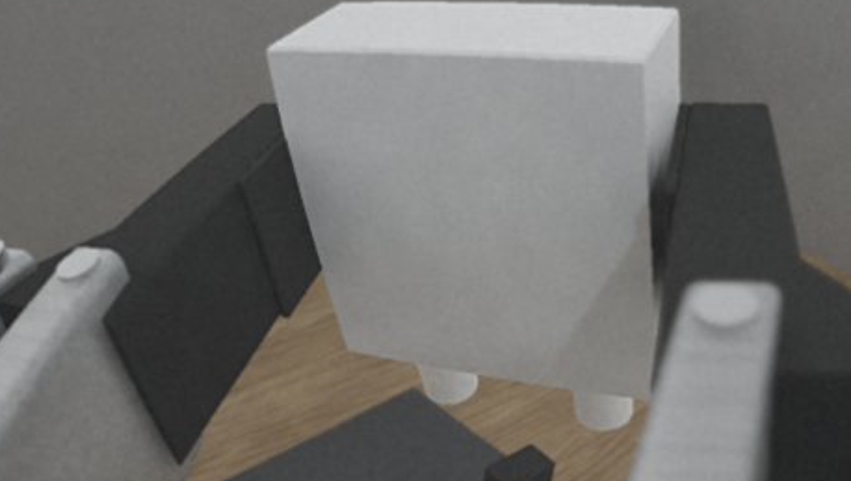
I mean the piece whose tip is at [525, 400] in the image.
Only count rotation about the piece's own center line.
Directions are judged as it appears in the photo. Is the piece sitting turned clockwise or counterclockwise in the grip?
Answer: clockwise

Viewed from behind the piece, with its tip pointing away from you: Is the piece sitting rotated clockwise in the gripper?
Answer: yes
